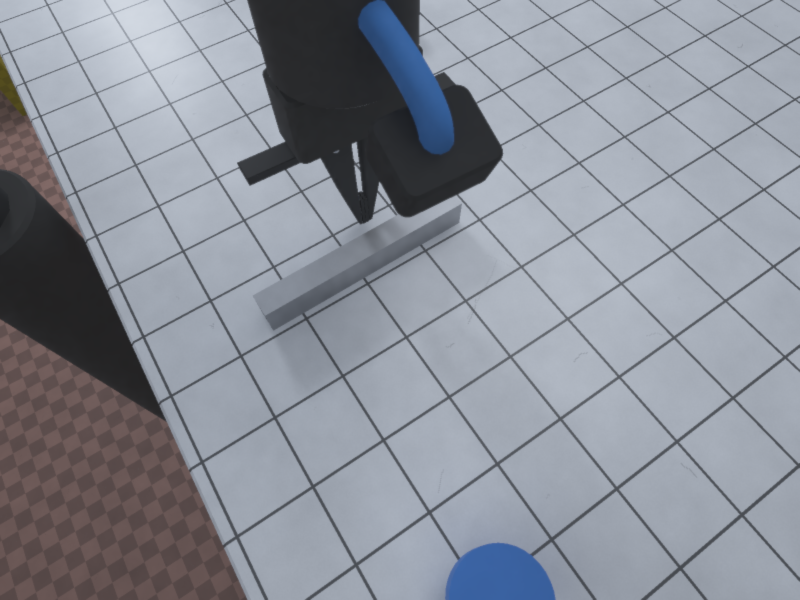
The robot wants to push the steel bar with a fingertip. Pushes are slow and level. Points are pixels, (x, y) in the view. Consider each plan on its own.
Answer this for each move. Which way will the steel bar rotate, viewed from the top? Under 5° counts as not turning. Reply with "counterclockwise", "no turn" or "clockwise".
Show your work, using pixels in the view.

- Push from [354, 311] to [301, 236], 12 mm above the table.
Center of mass: [363, 256]
Looking along the push, its line passes 27 mm left of the center of mass.
Pushing on the left turns it clockwise.
Answer: clockwise

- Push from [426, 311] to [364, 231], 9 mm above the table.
Center of mass: [363, 256]
Looking along the push, its line passes 13 mm right of the center of mass.
Pushing on the right turns it counterclockwise.
Answer: counterclockwise

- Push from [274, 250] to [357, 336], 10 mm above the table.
Center of mass: [363, 256]
Looking along the push, its line passes 41 mm right of the center of mass.
Pushing on the right turns it counterclockwise.
Answer: counterclockwise
